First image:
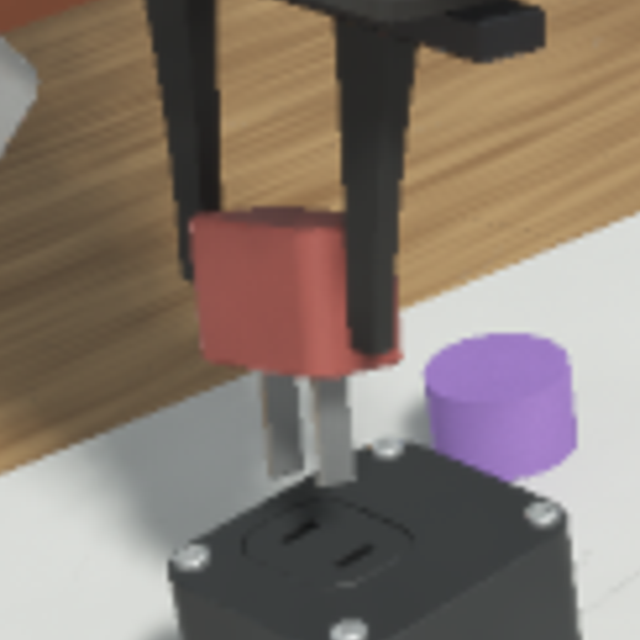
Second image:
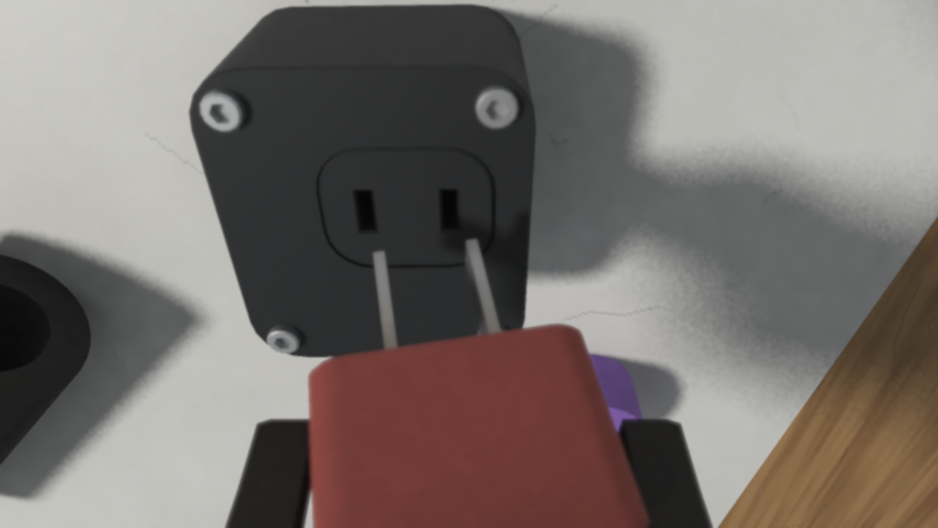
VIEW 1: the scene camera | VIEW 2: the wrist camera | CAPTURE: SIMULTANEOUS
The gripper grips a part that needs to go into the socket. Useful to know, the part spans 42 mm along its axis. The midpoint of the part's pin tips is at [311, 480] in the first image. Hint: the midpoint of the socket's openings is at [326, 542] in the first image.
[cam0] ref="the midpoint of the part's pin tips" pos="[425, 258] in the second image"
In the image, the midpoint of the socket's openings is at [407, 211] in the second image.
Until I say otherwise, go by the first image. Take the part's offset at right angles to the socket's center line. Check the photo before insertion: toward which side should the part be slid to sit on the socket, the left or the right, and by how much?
The right, 0.7 mm
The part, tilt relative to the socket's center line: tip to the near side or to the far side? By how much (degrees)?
17° to the near side
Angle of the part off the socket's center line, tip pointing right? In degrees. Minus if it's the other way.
-5
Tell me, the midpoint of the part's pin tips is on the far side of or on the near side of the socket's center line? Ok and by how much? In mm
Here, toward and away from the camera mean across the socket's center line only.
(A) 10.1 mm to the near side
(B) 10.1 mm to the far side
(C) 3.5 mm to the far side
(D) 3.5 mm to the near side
C
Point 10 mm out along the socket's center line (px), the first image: [317, 488]
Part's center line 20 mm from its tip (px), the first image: [301, 355]
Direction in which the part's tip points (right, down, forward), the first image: [0.02, 0.96, 0.29]
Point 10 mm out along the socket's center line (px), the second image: [402, 250]
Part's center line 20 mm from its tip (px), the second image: [449, 385]
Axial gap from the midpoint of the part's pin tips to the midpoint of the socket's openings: 9.7 mm
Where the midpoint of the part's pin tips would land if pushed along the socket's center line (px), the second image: [429, 220]
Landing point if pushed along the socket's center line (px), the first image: [320, 532]
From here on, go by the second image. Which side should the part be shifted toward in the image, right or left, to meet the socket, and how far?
Left, 3.4 mm
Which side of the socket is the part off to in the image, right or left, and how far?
Right, 3.4 mm
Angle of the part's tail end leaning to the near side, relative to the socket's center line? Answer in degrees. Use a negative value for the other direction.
-13
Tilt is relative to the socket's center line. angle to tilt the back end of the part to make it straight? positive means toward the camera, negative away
+13°
